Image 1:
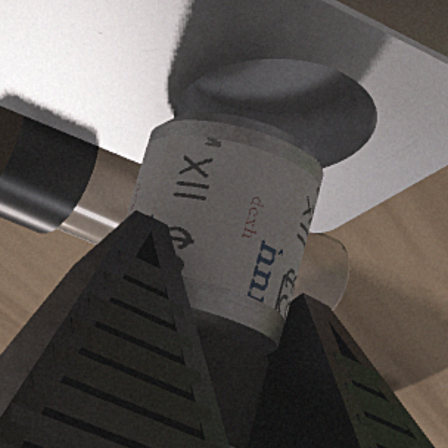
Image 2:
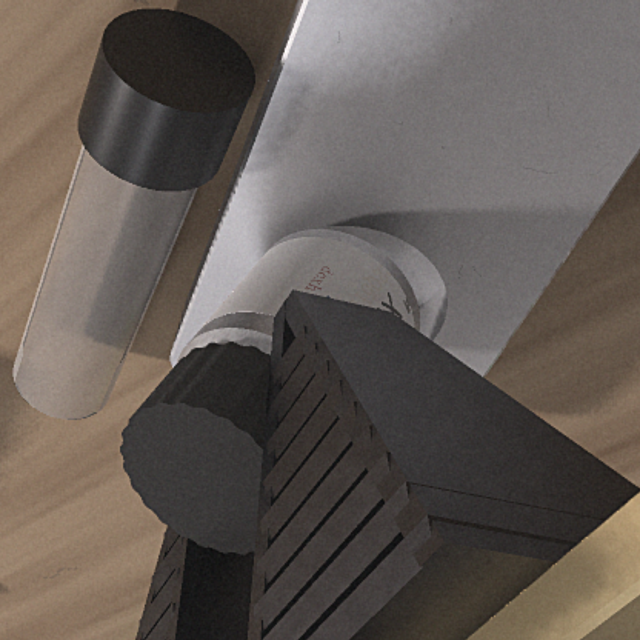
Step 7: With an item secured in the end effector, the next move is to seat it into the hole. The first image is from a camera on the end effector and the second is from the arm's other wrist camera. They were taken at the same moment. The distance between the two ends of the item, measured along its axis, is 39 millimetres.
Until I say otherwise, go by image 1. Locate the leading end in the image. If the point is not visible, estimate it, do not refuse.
(239, 142)

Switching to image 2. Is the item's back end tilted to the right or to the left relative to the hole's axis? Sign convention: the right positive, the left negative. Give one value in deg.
-17

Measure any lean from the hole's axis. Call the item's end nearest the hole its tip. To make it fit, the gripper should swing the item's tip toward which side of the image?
Left

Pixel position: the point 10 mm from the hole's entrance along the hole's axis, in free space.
(339, 353)

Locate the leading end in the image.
(341, 298)

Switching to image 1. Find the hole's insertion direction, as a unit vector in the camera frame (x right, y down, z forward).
[0.13, -0.90, 0.40]

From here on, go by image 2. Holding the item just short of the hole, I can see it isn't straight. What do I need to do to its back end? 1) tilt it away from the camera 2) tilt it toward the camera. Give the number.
1

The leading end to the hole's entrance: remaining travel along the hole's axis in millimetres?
4 mm

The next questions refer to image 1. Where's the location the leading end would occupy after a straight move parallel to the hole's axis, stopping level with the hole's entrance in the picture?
(241, 116)

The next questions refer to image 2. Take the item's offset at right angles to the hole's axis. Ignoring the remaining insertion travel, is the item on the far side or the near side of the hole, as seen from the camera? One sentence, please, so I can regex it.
It is on the near side.

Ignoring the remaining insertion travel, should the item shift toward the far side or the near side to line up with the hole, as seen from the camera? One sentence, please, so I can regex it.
It should shift toward the far side.

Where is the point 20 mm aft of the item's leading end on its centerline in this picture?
(275, 385)

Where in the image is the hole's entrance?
(347, 302)

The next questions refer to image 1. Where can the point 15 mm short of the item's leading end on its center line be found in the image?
(209, 251)

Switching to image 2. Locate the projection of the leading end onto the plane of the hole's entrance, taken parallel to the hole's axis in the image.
(345, 278)

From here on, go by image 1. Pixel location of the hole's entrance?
(273, 121)

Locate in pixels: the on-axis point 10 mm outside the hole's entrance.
(270, 186)

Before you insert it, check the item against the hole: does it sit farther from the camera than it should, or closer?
Closer
